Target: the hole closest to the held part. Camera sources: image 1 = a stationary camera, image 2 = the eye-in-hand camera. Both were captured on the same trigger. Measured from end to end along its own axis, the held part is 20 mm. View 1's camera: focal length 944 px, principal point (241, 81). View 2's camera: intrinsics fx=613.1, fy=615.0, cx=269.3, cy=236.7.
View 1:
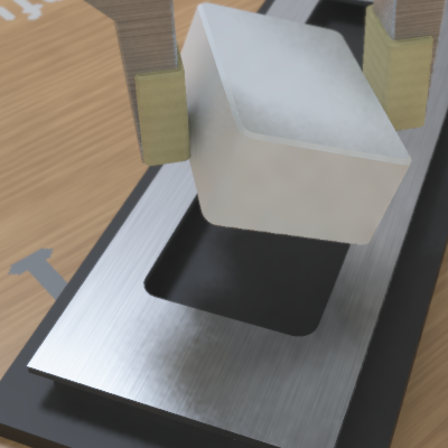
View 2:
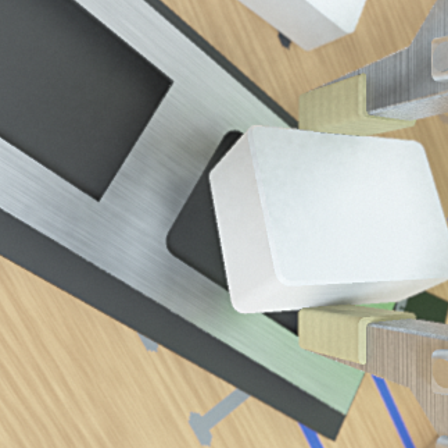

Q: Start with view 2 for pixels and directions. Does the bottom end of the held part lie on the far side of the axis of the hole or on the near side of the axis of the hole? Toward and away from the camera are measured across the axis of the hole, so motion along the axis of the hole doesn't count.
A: near side

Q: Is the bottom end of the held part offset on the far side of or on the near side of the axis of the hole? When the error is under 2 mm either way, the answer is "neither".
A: neither

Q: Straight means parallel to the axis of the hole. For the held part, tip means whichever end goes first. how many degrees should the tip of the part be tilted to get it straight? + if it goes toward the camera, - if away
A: +2°

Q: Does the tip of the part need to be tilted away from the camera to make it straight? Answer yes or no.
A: no

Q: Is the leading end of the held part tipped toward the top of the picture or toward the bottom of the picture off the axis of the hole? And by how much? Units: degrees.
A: 21 degrees down

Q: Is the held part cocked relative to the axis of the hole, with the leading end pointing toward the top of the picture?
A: no

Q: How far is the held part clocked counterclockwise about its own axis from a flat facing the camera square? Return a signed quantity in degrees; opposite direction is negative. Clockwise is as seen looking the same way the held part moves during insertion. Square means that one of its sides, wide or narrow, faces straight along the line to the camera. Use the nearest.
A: -28

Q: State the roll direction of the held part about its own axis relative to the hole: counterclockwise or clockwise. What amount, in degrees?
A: 32 degrees counterclockwise

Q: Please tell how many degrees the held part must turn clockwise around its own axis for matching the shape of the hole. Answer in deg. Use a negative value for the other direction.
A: 32
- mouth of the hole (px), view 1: (265, 228)
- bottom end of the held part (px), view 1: (262, 158)
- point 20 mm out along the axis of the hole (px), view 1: (264, 155)
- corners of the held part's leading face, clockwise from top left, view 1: (171, 82), (306, 107), (367, 245), (206, 223)
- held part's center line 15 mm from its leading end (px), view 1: (288, 97)
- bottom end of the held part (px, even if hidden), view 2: (309, 238)
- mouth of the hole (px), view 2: (270, 237)
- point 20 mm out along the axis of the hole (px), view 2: (316, 237)
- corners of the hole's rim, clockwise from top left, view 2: (231, 123), (361, 229), (307, 343), (159, 247)
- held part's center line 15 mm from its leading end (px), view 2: (346, 212)
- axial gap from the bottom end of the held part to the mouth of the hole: 18.6 mm
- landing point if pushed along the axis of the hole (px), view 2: (267, 238)
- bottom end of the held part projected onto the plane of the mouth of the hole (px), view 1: (263, 225)
